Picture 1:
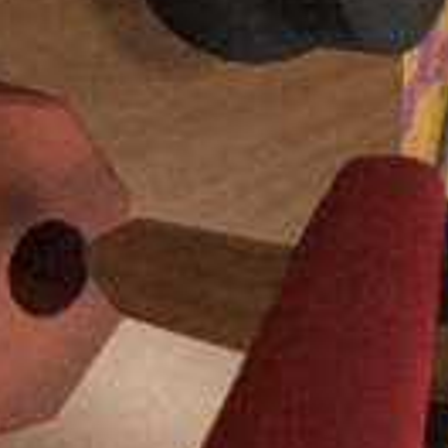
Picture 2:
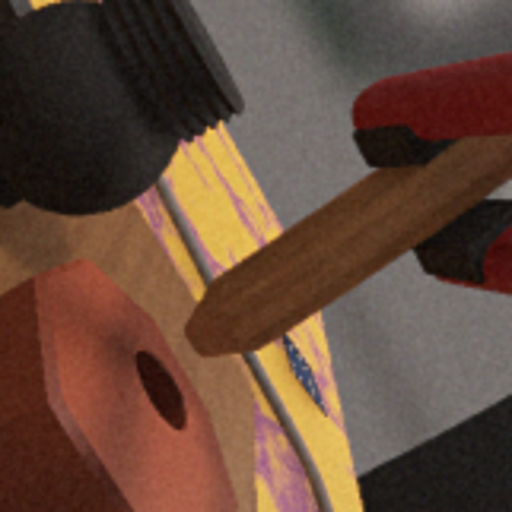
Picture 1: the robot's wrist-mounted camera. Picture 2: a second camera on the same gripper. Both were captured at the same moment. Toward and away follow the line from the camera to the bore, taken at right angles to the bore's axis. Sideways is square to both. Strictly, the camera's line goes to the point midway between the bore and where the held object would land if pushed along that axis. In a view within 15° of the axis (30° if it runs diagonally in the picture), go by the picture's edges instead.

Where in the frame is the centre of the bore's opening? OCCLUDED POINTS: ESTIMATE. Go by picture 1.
[50, 269]
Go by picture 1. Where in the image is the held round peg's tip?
[100, 257]
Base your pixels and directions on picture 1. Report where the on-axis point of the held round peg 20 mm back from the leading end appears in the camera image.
[182, 279]
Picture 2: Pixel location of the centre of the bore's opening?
[162, 388]
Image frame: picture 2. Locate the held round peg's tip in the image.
[194, 342]
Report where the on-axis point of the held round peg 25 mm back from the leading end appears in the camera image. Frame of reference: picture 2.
[297, 274]
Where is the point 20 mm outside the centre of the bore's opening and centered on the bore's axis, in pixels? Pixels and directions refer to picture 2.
[248, 344]
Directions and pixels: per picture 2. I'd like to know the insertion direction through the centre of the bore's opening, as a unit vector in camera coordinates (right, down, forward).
[-0.87, 0.49, 0.01]
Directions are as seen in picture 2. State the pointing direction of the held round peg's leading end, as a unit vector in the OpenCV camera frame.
[-0.83, 0.56, -0.01]
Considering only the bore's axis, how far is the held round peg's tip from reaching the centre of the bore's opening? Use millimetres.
9.8 mm
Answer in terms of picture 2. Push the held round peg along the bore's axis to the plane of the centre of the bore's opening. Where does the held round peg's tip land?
[154, 363]
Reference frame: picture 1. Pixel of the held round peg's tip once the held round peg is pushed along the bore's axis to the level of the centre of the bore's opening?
[67, 242]
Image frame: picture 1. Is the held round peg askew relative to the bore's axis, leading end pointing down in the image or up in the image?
Down
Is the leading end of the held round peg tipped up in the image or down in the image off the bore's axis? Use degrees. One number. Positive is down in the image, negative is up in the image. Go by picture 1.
5
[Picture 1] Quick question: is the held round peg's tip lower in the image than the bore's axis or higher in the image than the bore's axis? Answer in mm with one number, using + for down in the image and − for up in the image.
-6.0
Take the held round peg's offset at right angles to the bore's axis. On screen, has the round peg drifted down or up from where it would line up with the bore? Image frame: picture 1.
Up
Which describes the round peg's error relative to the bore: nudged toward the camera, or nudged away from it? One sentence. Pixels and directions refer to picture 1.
It's nudged away from the camera.
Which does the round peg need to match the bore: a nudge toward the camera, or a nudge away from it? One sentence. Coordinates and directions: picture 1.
It needs a nudge toward the camera.
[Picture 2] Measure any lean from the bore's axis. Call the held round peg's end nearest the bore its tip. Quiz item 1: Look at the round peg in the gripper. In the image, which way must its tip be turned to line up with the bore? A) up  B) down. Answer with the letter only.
A
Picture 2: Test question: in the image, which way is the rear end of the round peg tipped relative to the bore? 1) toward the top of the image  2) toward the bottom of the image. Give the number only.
1
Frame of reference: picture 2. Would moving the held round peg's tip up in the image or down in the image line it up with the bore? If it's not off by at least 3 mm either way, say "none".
Down
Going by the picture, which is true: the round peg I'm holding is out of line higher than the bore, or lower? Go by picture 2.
higher
